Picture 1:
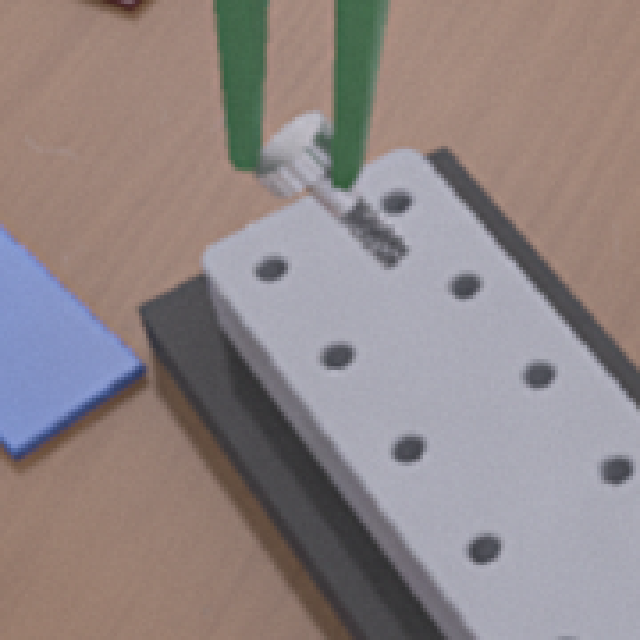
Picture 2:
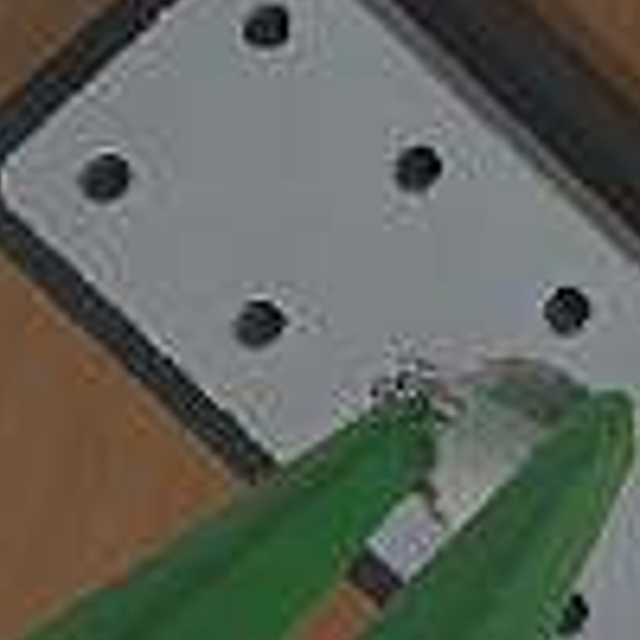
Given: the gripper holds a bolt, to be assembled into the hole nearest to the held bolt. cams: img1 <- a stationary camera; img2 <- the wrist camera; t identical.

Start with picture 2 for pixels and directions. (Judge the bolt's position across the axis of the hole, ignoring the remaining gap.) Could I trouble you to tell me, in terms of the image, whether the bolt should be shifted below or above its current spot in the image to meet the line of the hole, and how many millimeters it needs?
Below, 4 mm
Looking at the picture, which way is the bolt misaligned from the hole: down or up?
Up
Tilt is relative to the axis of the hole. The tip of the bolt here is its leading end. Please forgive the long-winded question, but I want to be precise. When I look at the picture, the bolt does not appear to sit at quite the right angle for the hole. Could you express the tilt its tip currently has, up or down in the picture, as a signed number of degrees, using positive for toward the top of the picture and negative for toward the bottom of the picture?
+4°
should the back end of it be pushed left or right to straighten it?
left
